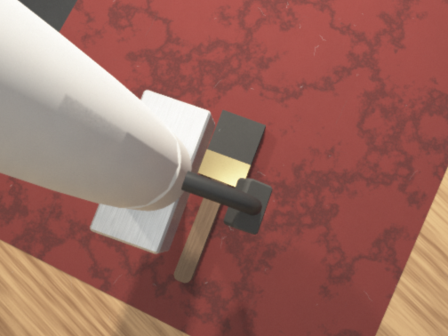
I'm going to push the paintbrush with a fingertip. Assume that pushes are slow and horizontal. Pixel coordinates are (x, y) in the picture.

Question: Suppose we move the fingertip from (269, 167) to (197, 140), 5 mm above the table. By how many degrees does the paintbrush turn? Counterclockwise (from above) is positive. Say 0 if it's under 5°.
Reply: 37
